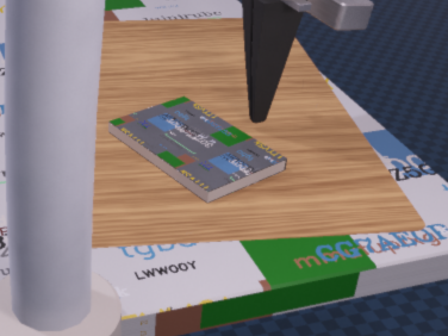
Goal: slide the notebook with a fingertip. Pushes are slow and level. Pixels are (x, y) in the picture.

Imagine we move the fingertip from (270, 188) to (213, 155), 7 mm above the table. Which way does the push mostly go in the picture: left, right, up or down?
left

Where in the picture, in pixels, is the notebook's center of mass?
(194, 144)

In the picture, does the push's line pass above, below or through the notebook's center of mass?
Through it

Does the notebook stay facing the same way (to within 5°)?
Yes.
